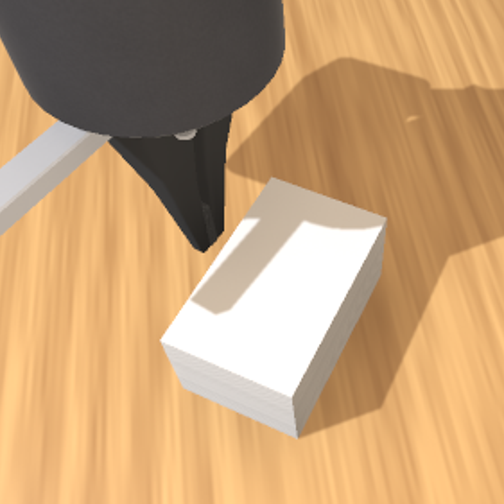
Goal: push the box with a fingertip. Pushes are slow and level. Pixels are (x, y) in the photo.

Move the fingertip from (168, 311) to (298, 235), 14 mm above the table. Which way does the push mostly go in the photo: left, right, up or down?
right

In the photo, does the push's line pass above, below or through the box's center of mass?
Above it

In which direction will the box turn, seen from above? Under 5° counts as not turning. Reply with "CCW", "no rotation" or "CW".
CW
